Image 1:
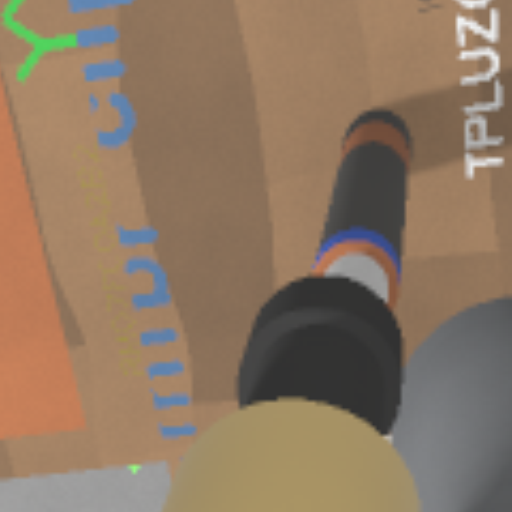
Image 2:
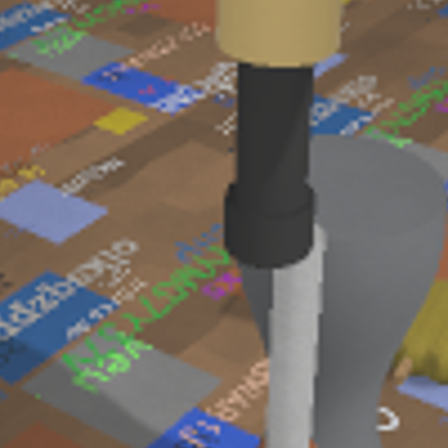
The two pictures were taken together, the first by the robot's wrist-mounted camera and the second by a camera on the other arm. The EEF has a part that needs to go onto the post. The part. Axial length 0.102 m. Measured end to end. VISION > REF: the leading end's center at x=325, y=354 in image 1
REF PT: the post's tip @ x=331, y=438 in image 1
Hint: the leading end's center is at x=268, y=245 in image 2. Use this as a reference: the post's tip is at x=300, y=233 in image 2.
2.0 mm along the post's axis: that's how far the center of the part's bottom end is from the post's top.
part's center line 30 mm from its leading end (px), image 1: x=302, y=480
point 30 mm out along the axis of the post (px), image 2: x=309, y=81
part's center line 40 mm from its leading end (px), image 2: x=278, y=31
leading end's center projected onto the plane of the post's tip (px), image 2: x=267, y=254
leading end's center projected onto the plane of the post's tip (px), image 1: x=327, y=347

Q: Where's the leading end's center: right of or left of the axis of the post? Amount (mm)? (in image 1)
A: left, 1.9 mm

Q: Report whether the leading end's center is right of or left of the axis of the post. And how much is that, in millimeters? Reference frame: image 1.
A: left, 1.9 mm

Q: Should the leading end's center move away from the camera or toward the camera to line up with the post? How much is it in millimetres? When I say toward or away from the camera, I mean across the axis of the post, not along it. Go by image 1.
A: away, 9.0 mm

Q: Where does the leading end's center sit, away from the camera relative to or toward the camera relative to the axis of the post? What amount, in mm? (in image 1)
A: toward, 9.0 mm

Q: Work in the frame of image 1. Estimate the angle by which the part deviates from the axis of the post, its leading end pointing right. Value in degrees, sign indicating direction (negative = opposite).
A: 0
